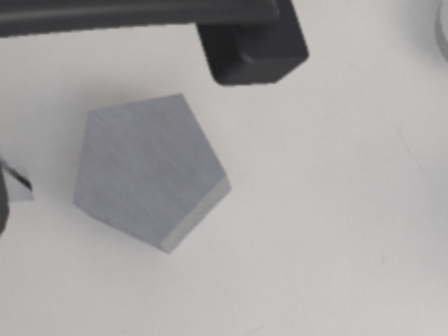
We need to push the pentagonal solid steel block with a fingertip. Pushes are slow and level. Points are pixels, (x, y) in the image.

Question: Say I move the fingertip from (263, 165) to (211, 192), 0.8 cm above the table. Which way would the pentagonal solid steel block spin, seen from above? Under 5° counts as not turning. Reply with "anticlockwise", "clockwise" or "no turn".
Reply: clockwise
